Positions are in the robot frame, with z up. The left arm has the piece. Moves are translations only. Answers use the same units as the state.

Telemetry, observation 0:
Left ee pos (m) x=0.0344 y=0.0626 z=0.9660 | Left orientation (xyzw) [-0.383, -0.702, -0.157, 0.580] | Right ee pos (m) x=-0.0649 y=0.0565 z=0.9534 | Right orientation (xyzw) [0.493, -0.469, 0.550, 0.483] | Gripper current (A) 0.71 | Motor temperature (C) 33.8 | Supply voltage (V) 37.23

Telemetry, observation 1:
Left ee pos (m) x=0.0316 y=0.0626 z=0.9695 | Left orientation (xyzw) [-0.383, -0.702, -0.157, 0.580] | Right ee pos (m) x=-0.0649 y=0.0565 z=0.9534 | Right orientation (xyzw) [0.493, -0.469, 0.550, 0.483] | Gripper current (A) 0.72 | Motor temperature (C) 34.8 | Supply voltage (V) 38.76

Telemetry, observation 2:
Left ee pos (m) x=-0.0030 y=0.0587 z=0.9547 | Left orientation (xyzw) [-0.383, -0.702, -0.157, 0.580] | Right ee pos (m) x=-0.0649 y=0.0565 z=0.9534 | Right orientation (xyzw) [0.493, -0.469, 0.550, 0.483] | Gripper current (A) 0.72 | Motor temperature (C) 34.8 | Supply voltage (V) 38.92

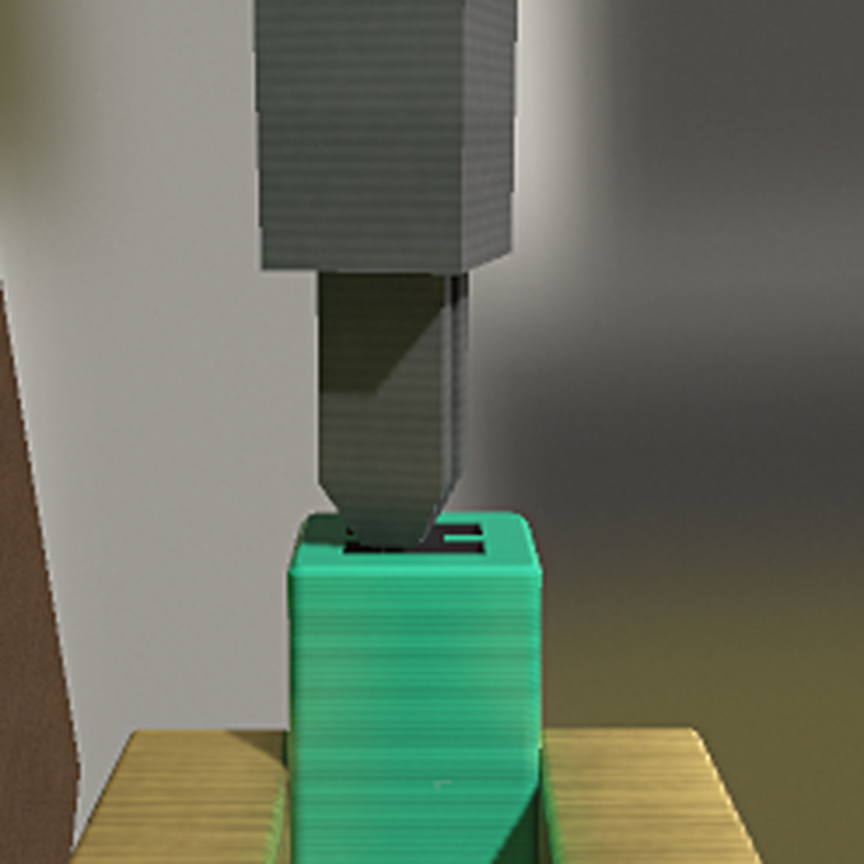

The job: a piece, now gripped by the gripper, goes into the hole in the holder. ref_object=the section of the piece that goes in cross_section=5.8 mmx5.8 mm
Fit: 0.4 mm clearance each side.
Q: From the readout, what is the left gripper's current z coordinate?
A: 0.9547 m
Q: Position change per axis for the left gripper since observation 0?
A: x=-0.0374 y=-0.0039 z=-0.0113
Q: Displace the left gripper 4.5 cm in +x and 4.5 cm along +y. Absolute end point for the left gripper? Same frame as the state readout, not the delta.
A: x=0.0420 y=0.1037 z=0.9547
